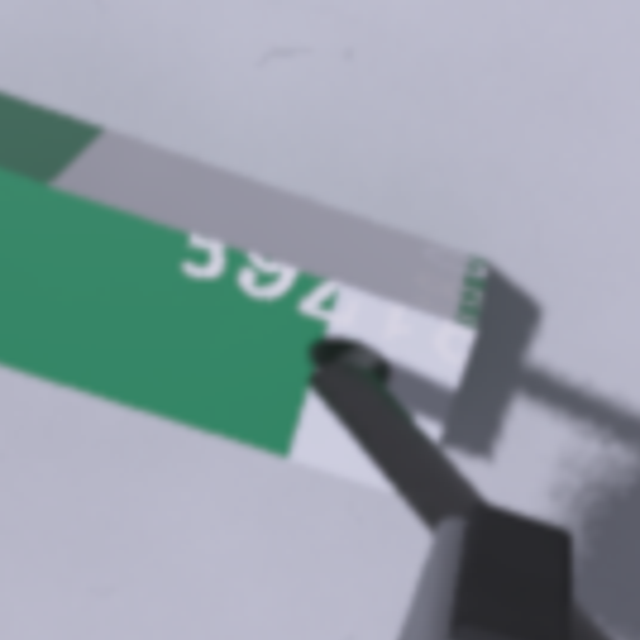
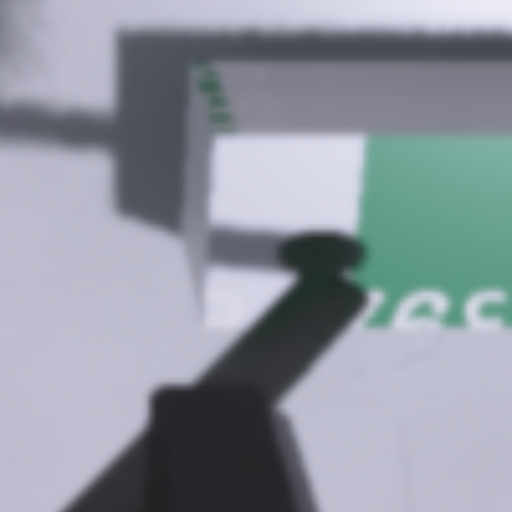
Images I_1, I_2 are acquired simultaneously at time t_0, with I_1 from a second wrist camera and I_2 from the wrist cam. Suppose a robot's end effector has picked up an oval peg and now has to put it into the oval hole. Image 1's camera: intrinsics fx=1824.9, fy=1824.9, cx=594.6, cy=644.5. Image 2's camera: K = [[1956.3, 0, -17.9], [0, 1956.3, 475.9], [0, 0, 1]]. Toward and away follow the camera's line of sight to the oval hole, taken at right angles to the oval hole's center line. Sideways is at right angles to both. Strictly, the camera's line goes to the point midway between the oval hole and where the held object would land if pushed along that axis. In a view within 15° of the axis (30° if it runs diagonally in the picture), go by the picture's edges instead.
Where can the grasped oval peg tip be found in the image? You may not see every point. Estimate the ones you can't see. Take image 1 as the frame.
(341, 380)
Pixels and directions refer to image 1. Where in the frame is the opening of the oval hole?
(350, 364)
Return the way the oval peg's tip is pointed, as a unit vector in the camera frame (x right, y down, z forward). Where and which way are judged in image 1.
[-0.47, -0.53, 0.70]
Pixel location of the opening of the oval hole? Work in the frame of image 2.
(320, 255)
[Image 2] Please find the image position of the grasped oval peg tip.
(333, 291)
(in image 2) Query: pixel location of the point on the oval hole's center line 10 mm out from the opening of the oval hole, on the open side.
(336, 294)
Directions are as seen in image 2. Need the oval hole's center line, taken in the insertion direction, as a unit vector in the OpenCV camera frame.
[0.00, -0.48, 0.88]
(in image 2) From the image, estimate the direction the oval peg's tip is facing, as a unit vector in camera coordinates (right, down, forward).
[0.49, -0.44, 0.75]
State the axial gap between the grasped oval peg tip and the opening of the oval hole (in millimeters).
7
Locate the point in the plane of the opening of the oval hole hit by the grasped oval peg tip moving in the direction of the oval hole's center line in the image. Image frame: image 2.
(322, 263)
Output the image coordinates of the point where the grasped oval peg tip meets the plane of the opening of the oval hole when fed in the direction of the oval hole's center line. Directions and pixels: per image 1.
(350, 356)
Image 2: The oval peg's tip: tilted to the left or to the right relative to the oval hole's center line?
Right
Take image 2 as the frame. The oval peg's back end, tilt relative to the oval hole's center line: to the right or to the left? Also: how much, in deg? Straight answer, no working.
27° left
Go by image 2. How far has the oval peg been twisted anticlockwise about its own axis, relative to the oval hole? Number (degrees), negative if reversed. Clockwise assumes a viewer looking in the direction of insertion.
0
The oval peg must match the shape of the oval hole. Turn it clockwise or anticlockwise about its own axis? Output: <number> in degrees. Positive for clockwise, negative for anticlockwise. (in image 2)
0
